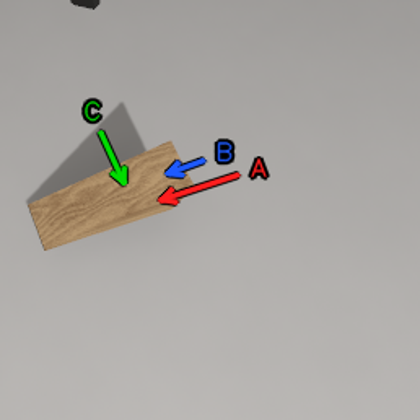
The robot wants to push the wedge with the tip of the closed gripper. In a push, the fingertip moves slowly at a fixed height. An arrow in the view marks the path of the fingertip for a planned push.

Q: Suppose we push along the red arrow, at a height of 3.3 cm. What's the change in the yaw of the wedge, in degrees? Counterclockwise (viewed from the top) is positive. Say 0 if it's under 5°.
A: -11
